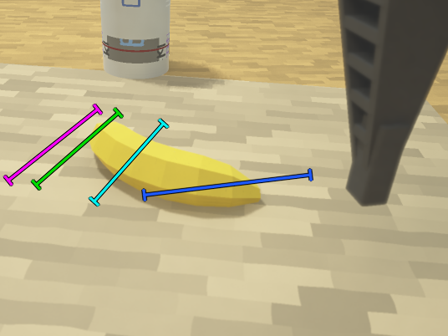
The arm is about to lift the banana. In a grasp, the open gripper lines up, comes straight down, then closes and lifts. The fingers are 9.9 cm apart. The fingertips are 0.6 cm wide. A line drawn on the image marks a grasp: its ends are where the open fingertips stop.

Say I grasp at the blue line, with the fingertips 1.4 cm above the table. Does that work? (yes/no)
no
